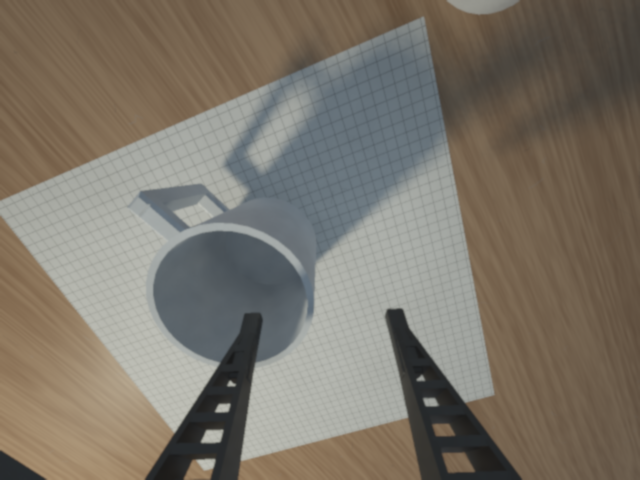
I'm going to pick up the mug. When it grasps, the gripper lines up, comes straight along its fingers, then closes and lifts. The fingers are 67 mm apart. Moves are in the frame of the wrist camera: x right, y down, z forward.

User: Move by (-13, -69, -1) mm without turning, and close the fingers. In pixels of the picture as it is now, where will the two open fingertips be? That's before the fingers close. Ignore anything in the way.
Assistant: (238, 190) and (361, 186)

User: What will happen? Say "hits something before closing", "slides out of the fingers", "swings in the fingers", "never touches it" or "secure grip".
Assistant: hits something before closing
